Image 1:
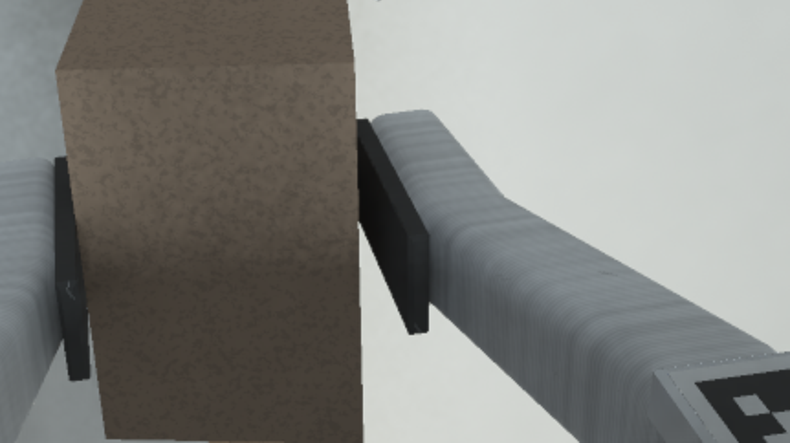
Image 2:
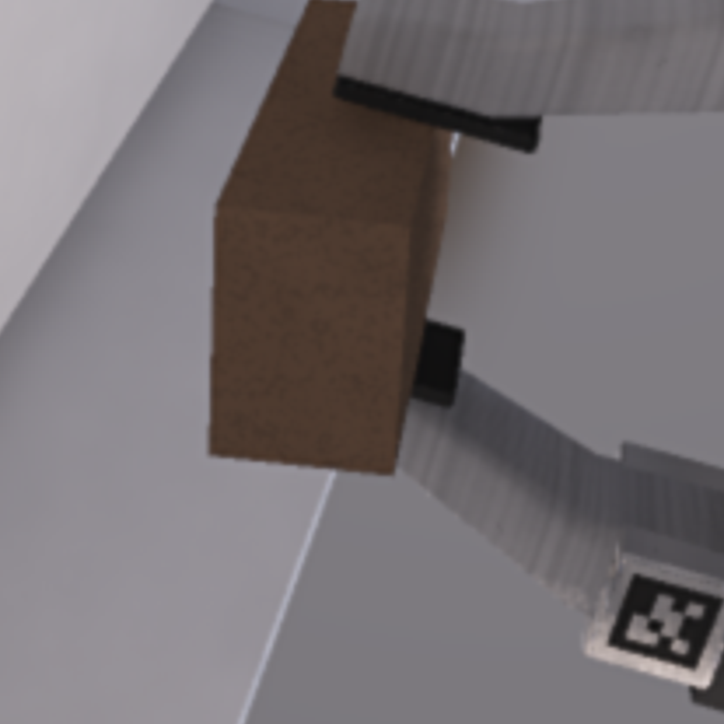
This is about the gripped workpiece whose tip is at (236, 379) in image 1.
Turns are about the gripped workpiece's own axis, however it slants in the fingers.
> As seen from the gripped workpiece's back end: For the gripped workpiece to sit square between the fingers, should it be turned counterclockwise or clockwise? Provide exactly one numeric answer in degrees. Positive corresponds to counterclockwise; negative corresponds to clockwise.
11

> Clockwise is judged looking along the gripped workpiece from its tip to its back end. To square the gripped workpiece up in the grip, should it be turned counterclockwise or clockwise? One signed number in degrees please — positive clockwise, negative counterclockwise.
11
